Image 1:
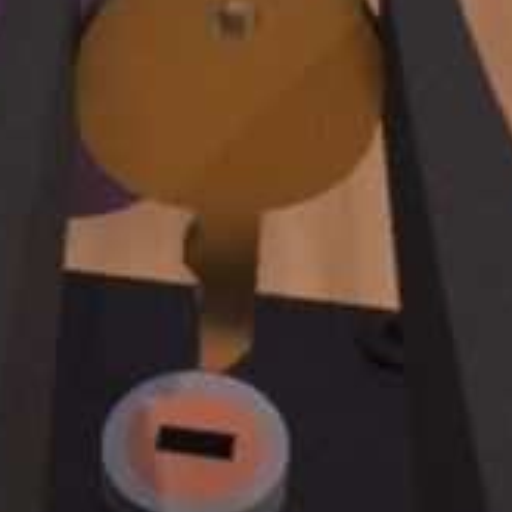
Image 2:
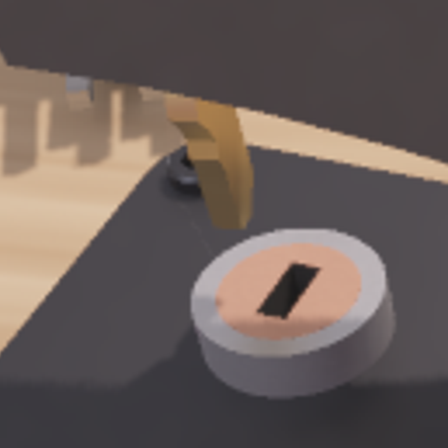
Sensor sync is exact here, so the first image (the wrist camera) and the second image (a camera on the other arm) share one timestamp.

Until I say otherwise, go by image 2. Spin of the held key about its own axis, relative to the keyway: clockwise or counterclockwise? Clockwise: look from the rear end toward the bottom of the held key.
counterclockwise

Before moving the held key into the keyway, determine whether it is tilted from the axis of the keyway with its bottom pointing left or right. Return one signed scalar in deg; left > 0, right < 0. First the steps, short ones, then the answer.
Bottom at (232,221)
10 mm back along its center line: (206,129)
If it were straight, that would be at (208,131)
The difference has a component of 2.1 px left
At about 12.0 px/mm, that's 2.1 / 12.0 = 0.2 mm
Its rear end leans asin(0.2 / 10) = 1° that way, so its bottom points right
So: -1

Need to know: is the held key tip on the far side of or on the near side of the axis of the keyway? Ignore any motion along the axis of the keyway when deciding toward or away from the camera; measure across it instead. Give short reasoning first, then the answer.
Image 2: bottom at (232,221), keyway at (288,290)
Image 1: bottom at (212,359), keyway at (195,442)
Let g be the gap along the axis, d the offset away from image 2's camera, and s the offset to the right in image 2
s ≈ -3.2 mm
In image 2 it looks 7.0 mm out along the axis: 0.77 g + 0.64 d + 0.01 s = 7.0
In image 1 it looks 1.3 mm across the axis (right is positive): 0.88 d + 0.48 s = 1.3
Solving: g = 6.5 mm, d = 3.2 mm
So: far side

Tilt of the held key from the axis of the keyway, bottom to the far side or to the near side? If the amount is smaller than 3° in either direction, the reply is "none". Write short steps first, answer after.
If it were straight, the held key would be seen about 52° from end-on
It's seen about 54° from end-on
Its rear end leans 54 - 52 = 2° to the far side, so its bottom points to the near side
So: none
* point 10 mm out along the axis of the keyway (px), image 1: (197,368)
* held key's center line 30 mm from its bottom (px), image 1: (228,100)
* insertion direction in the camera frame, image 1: [-0.03, 0.82, 0.58]
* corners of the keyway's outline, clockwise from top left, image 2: (291,262), (322,268), (285,320), (254,313)
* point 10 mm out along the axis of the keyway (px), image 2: (267,203)
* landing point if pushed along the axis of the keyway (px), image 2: (247,276)
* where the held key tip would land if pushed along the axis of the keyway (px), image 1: (210,405)

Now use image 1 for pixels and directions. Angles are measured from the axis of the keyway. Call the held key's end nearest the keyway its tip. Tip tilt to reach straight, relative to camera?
2° away from the camera.

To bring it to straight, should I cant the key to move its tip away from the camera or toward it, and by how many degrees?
Tip away from the camera, 2°
